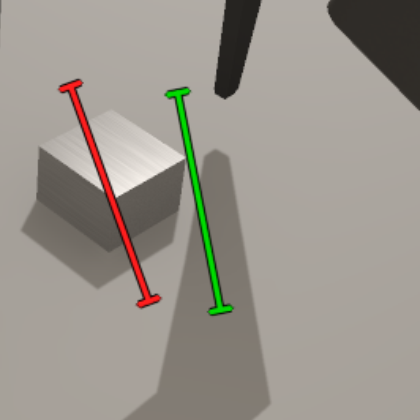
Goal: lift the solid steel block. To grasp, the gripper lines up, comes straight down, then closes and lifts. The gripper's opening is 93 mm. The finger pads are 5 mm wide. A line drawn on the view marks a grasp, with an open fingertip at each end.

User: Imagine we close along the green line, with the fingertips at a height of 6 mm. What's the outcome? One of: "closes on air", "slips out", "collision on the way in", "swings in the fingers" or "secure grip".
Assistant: closes on air
